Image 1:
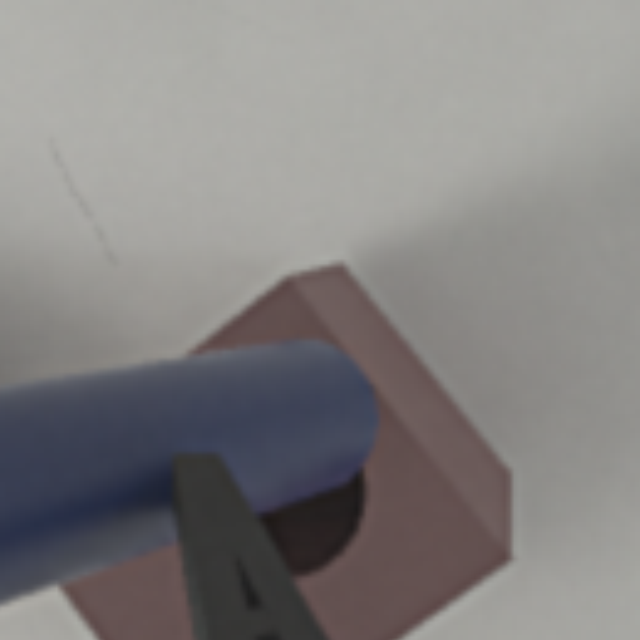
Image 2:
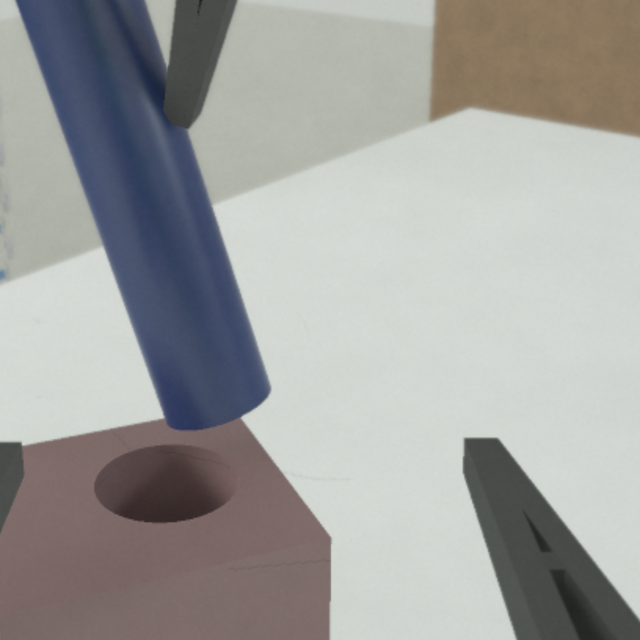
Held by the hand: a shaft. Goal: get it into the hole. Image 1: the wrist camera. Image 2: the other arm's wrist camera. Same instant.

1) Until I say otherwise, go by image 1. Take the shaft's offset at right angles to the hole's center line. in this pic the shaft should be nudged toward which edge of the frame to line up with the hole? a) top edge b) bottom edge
b
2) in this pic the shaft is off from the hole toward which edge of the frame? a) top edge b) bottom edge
a
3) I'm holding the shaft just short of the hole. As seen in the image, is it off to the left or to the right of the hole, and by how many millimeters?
To the right, 4.7 mm
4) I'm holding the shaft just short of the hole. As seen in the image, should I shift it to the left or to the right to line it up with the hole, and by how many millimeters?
To the left, 4.7 mm
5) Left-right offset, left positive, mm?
-4.7 mm
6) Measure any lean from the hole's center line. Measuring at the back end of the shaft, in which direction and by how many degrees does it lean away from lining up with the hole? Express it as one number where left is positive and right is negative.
+17°
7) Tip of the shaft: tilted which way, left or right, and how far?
17° to the right
